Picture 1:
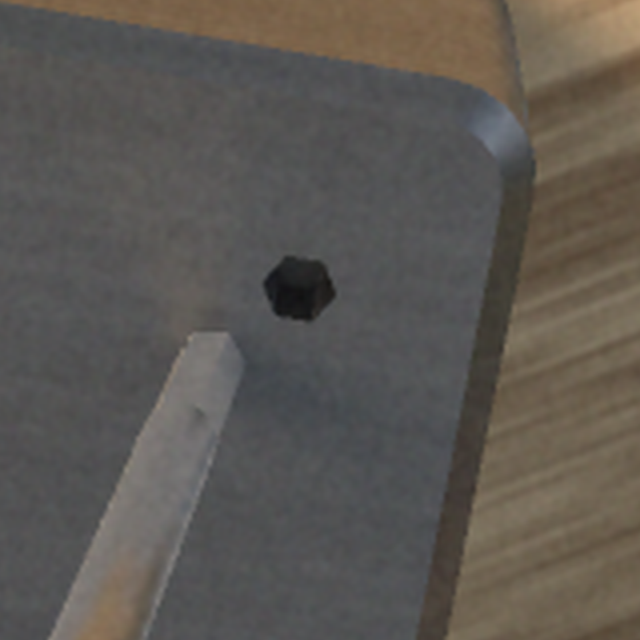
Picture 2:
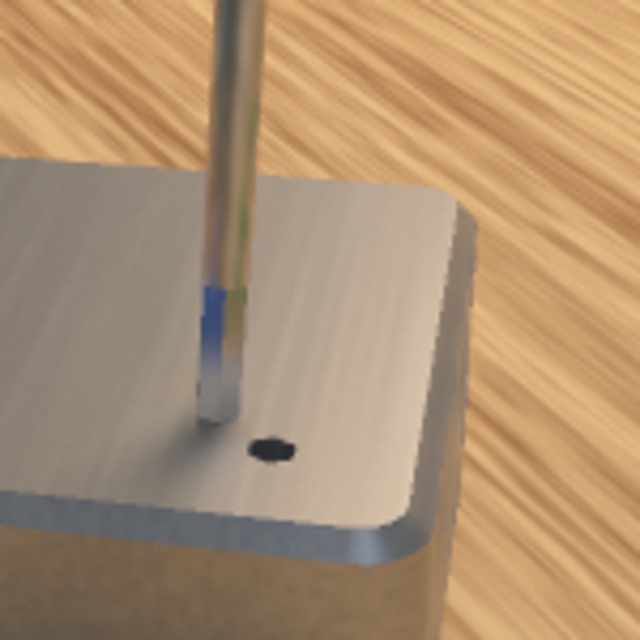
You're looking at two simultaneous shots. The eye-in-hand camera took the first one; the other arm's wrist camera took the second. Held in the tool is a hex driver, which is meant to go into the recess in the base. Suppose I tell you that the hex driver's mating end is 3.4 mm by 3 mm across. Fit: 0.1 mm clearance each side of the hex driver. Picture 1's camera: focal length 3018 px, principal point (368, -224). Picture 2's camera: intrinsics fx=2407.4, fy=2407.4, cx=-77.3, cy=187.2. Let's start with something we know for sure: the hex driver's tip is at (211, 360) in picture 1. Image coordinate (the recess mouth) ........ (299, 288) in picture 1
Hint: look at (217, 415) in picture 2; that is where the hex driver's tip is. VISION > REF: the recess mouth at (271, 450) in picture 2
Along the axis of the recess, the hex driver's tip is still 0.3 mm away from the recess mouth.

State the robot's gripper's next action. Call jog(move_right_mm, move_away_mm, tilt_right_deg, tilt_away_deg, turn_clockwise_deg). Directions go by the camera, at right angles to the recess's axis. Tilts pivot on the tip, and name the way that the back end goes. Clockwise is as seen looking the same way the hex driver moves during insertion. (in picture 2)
jog(3.7, -4.1, -2, -5, 10)
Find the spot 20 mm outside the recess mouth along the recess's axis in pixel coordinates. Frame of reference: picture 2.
(278, 179)
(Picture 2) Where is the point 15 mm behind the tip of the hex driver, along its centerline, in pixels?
(229, 210)
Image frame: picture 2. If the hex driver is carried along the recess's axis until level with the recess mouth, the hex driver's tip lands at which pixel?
(217, 418)
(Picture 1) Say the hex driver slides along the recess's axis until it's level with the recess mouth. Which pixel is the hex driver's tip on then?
(211, 357)
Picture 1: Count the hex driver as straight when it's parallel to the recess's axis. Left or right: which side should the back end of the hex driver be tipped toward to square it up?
Right
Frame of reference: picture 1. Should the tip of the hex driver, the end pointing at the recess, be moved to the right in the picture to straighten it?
No
